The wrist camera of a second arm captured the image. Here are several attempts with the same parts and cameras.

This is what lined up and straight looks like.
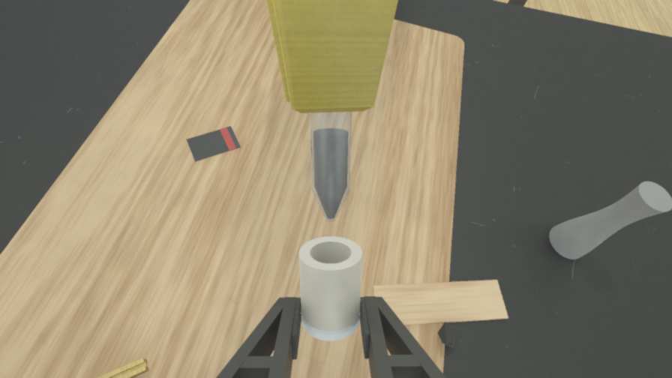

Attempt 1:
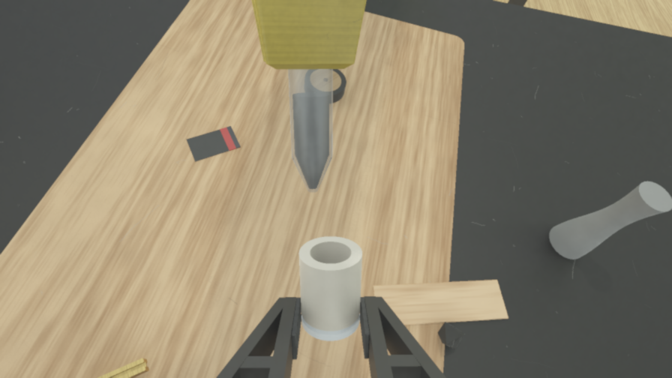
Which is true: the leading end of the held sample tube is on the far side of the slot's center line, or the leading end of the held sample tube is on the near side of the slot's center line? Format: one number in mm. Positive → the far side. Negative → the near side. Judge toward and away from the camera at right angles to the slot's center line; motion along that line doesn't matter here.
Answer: -1.1

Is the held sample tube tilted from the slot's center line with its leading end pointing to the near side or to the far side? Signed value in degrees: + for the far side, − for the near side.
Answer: 0

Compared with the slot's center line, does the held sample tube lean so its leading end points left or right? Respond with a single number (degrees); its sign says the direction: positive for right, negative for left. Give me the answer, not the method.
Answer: 0

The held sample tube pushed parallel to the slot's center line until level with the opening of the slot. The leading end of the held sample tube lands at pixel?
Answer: [314, 254]

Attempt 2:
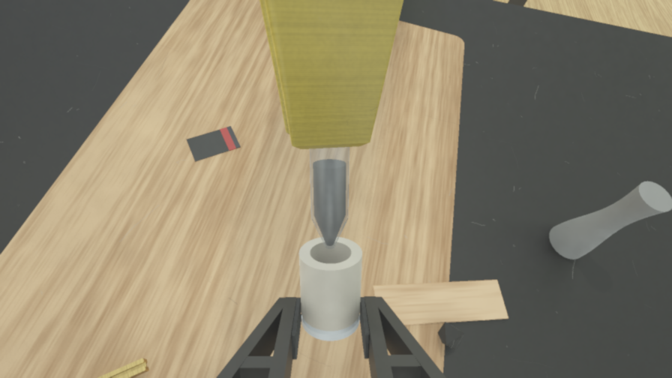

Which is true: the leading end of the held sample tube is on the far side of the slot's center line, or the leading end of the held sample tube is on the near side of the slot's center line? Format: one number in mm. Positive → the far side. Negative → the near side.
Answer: -0.1

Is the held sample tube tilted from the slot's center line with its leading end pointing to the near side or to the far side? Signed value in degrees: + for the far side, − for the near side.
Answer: -2

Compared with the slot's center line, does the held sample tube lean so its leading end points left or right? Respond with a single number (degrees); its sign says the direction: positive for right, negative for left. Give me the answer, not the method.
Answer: 0

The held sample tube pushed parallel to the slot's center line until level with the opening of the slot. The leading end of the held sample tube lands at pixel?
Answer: [329, 252]

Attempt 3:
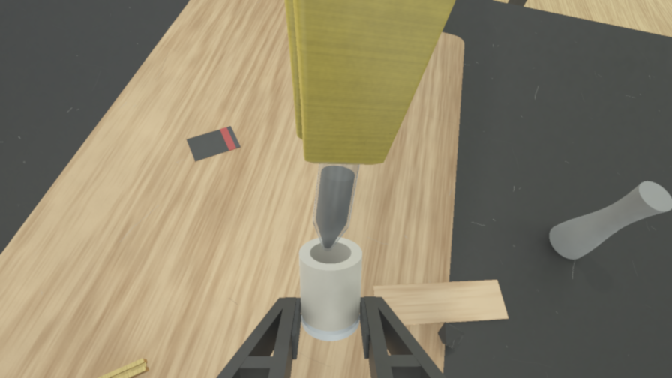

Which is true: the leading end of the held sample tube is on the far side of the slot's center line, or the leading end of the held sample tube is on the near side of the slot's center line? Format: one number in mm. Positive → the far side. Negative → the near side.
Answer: +1.3

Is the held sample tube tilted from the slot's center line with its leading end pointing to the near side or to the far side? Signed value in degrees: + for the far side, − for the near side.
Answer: +8

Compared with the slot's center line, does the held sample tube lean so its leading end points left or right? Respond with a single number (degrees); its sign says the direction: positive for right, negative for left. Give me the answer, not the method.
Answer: -7

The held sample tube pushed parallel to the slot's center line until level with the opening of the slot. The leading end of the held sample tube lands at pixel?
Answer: [327, 249]

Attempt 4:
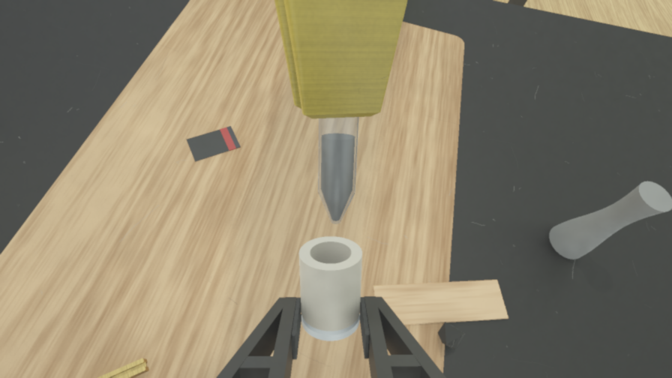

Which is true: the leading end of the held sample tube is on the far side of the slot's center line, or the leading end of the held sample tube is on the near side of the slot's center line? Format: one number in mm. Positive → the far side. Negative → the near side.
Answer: +2.2

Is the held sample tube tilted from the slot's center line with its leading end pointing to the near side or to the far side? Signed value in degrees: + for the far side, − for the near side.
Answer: -2

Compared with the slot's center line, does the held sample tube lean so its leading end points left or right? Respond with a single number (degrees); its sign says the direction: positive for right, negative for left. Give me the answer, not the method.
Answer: -1

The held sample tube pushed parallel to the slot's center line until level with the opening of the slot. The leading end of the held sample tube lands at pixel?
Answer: [335, 247]

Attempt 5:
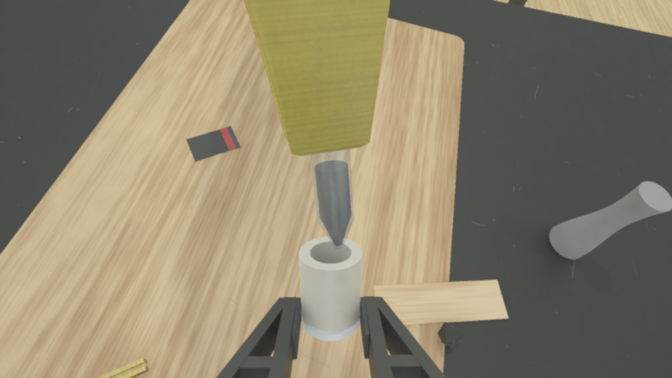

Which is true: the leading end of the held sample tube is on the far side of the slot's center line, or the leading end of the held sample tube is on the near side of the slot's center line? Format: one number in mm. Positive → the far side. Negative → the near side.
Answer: +0.5

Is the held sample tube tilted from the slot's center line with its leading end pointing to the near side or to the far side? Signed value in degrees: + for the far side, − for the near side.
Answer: +2

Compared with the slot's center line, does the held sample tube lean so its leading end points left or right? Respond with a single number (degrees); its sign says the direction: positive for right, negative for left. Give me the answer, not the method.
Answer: +5

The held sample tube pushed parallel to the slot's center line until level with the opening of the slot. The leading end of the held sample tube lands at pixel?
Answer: [338, 251]

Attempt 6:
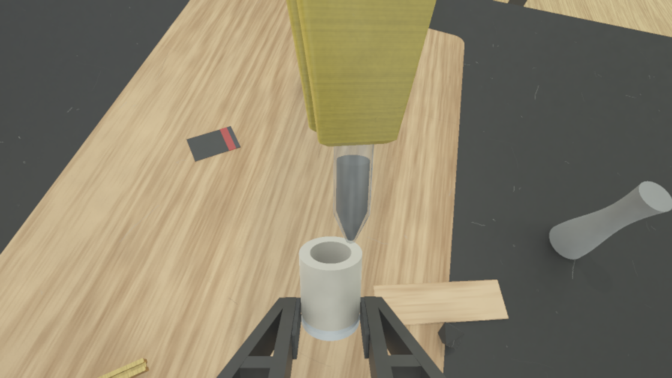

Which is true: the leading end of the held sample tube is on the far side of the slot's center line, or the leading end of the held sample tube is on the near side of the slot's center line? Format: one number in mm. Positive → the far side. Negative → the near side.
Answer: +1.5

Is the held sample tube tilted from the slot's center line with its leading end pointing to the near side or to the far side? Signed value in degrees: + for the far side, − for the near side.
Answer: +2

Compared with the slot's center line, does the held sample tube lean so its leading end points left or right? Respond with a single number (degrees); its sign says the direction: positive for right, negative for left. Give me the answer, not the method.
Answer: 0

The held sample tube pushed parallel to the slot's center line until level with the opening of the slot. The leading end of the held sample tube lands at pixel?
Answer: [350, 249]

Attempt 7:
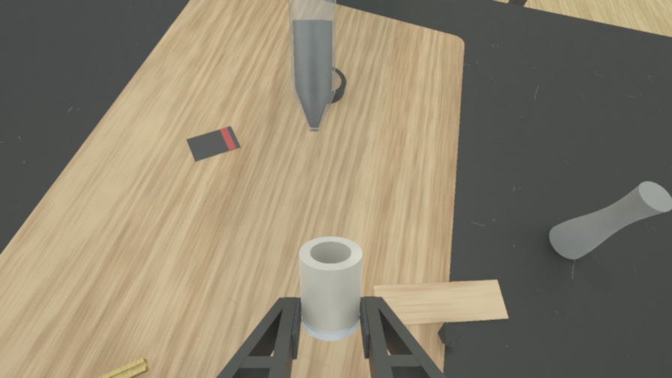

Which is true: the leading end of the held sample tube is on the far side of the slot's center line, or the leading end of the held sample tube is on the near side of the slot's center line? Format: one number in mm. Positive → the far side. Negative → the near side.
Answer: -0.6

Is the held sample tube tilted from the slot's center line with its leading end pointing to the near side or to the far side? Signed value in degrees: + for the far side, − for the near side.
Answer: +1

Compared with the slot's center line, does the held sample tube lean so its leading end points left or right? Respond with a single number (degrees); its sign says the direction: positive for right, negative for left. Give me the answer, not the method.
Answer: 0

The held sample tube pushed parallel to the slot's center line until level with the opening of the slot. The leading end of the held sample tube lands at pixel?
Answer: [316, 253]
